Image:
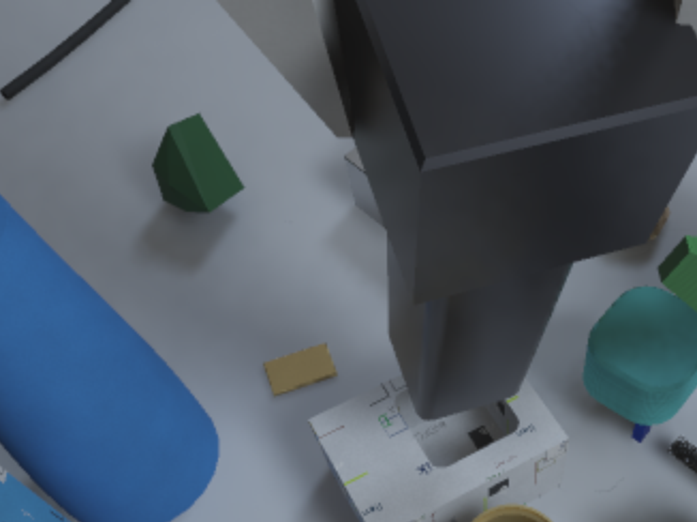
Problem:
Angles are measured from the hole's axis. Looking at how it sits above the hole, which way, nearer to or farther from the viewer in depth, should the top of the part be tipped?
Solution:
Away from the viewer
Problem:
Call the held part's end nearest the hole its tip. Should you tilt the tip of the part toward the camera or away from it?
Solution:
toward
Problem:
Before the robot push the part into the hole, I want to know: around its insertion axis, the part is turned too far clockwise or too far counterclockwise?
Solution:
Too far clockwise
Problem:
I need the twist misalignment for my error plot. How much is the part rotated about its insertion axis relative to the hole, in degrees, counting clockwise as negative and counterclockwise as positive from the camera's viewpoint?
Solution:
-10°
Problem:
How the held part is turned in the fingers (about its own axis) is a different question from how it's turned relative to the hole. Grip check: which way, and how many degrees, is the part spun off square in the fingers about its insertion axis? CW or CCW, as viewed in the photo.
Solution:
CCW 20°
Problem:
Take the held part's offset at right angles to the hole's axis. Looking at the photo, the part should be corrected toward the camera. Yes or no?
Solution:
No
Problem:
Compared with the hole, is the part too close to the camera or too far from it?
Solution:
Too close
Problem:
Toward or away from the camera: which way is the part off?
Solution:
Toward the camera
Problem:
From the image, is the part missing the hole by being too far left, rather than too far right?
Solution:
No
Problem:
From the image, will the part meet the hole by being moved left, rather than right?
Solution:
Yes
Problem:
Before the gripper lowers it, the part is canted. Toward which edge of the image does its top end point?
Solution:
Right
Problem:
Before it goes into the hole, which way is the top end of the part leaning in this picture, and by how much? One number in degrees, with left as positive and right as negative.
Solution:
-7°
